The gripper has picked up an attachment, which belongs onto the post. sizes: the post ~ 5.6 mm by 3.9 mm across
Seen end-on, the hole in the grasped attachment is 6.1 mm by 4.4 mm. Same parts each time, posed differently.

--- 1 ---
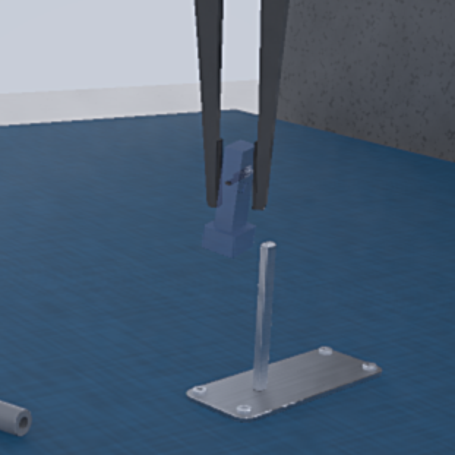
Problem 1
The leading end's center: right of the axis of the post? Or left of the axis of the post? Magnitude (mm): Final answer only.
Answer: 16.1 mm left
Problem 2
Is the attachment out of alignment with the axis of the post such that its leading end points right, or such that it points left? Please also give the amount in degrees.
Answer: 5 degrees left
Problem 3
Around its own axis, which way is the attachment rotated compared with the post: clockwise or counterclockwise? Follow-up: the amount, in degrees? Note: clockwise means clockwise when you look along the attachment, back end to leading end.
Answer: 14 degrees counterclockwise
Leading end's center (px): (227, 247)
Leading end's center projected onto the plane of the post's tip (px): (226, 251)
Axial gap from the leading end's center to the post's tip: 1.9 mm

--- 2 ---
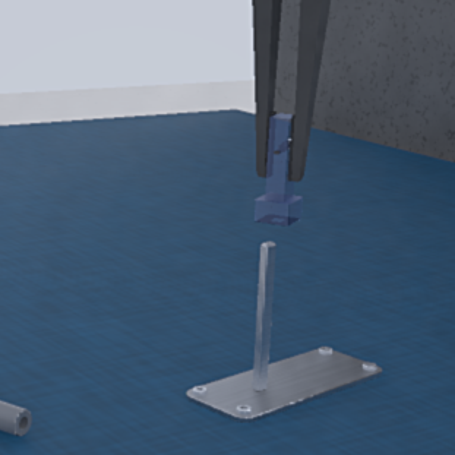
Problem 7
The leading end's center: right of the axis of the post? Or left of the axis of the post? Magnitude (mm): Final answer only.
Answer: 3.1 mm right
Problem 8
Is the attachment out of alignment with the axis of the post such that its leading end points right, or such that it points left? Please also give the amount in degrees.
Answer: 0 degrees
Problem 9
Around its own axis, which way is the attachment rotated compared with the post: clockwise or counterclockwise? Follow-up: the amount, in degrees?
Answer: 22 degrees counterclockwise
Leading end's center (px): (277, 220)
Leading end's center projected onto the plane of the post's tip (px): (276, 243)
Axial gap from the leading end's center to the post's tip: 9.5 mm

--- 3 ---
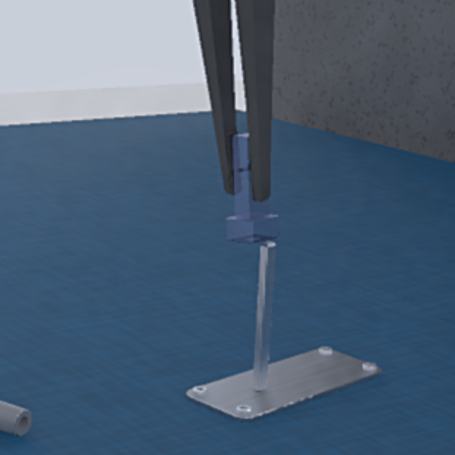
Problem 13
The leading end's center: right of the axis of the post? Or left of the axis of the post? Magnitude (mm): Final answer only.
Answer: 6.3 mm left
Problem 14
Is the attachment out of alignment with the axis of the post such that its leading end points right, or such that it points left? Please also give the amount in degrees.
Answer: 5 degrees right
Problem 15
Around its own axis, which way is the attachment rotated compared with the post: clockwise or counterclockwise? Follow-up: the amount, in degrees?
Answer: 0 degrees
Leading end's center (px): (253, 238)
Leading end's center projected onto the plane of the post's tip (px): (252, 242)
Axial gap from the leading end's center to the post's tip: 1.5 mm

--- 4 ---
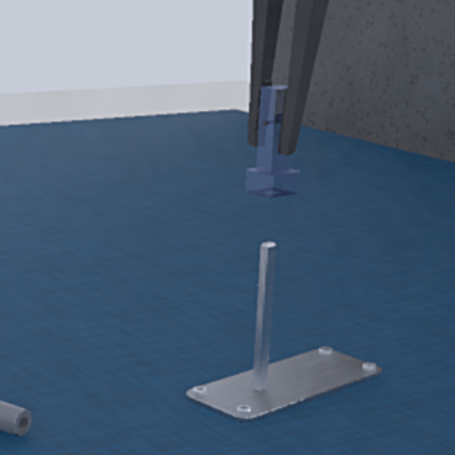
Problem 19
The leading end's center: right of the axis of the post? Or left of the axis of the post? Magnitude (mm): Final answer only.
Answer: 0.1 mm right
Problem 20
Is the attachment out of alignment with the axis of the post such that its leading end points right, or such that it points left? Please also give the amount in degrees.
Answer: 0 degrees
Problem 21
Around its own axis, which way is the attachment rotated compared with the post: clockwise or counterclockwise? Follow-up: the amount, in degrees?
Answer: 0 degrees
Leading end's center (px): (271, 192)
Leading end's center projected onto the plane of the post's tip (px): (268, 242)
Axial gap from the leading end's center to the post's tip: 20.6 mm

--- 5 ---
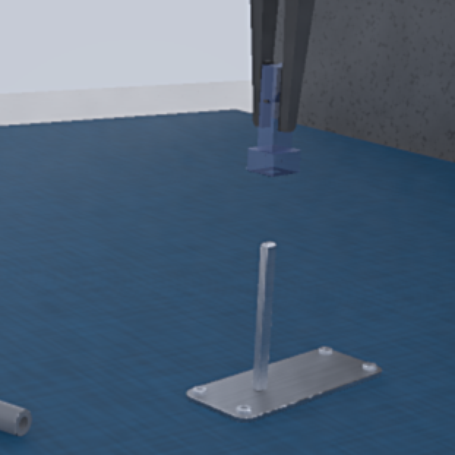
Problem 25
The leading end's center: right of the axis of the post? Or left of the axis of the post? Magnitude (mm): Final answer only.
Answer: 0.0 mm
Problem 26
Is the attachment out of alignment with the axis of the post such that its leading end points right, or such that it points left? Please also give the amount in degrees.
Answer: 0 degrees
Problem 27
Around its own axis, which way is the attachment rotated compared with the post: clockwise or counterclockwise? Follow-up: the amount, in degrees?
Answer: 0 degrees
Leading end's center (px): (273, 171)
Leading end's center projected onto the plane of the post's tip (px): (268, 242)
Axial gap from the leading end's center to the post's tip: 29.0 mm

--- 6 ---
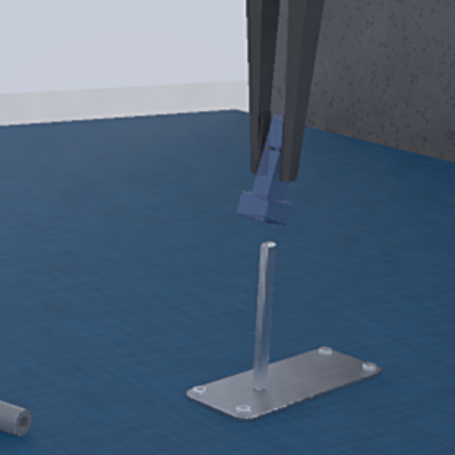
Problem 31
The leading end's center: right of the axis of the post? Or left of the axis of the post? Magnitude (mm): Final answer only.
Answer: 3.3 mm left
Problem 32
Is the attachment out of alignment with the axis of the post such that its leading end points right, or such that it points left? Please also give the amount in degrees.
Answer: 12 degrees left
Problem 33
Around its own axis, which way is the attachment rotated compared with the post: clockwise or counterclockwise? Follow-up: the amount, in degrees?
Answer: 2 degrees counterclockwise
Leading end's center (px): (261, 219)
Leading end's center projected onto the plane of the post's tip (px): (260, 243)
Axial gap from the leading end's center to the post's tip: 10.0 mm

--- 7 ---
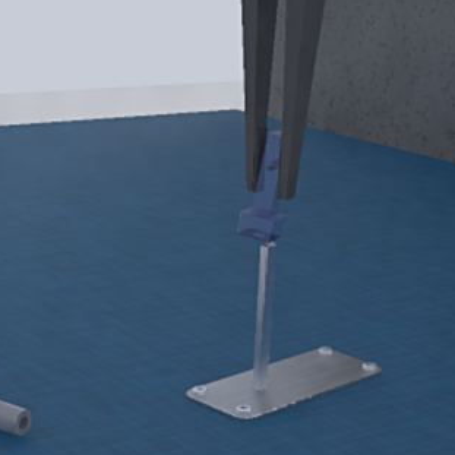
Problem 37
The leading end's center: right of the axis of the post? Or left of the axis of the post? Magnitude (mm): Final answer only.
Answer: 3.9 mm left
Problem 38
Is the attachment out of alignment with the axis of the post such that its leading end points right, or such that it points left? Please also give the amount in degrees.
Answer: 9 degrees left
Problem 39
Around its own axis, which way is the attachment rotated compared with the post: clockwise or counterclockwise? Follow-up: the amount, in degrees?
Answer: 23 degrees counterclockwise
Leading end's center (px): (259, 235)
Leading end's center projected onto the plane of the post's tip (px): (258, 242)
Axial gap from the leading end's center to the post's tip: 3.0 mm

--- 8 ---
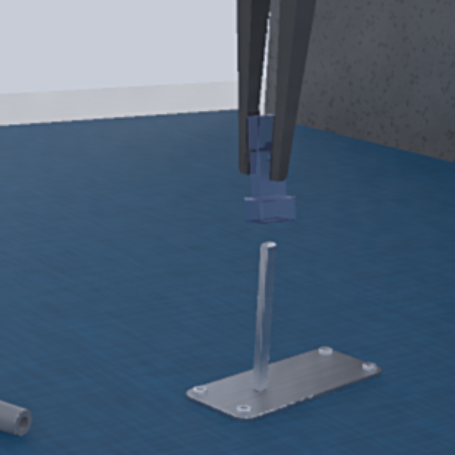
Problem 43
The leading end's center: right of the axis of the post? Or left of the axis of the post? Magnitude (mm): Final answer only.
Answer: 0.1 mm right
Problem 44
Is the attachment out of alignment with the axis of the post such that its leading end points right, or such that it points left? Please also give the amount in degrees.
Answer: 6 degrees right
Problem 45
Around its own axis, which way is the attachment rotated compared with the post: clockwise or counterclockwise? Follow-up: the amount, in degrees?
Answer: 17 degrees clockwise
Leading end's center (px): (270, 220)
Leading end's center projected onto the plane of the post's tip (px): (268, 242)
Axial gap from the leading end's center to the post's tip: 9.3 mm
